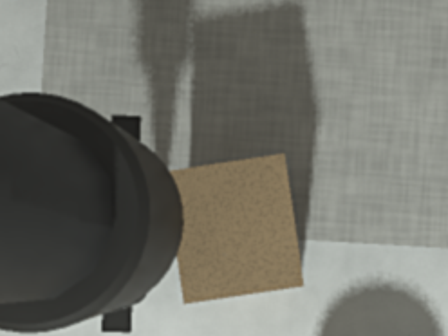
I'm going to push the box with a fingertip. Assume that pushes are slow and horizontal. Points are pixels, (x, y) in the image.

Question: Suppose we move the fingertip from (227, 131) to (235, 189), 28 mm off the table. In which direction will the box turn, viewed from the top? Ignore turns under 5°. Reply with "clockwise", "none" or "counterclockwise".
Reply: none
